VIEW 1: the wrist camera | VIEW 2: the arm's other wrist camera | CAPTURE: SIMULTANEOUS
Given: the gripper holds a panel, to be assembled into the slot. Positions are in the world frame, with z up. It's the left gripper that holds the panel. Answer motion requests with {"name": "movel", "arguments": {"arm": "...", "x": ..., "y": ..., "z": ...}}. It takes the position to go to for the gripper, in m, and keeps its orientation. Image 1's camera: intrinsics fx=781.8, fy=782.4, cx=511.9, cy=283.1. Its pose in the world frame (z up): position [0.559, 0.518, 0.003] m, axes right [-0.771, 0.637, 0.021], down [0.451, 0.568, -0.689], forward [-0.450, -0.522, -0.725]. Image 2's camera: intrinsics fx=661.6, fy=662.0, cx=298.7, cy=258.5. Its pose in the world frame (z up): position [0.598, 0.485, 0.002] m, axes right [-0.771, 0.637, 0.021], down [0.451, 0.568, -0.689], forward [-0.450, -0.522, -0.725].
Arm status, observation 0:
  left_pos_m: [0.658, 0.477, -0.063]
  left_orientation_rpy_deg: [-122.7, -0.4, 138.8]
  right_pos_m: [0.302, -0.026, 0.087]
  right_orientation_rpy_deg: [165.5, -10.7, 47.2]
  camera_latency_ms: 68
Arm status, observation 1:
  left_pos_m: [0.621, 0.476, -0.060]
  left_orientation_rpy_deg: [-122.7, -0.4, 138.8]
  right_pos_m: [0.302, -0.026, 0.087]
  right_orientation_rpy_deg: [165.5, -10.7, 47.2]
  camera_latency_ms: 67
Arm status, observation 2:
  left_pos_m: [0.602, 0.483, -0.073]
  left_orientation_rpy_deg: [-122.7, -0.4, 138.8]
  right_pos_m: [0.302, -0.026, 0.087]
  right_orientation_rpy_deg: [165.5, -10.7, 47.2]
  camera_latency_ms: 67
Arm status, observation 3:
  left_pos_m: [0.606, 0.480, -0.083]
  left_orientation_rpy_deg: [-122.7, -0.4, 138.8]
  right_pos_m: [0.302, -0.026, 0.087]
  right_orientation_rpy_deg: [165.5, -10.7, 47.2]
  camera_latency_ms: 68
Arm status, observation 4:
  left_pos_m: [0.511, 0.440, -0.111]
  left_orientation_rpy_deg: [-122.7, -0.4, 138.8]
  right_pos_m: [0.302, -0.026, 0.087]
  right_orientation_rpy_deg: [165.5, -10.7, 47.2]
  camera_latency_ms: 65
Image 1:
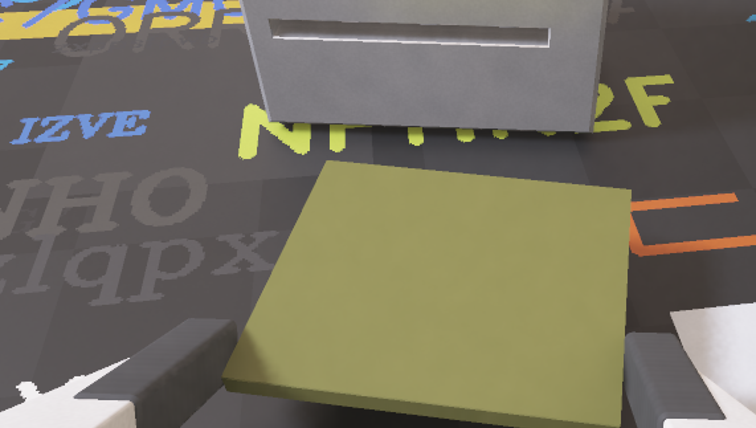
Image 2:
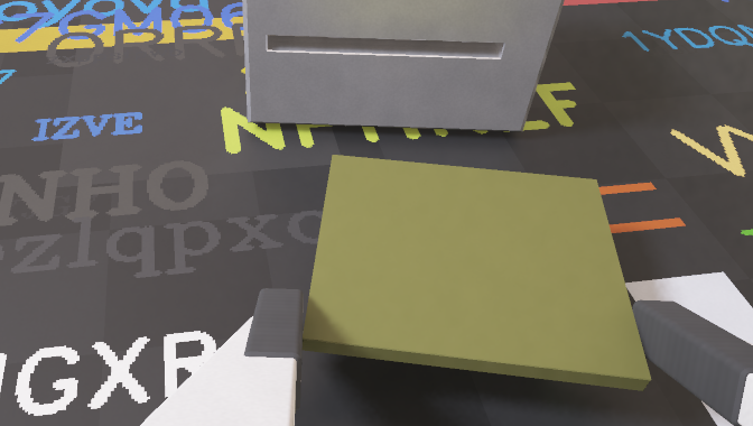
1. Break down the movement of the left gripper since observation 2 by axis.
[-0.091, -0.043, -0.038]

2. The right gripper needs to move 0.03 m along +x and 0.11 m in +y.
{"name": "movel", "arguments": {"arm": "right", "x": 0.332, "y": 0.084, "z": 0.087}}
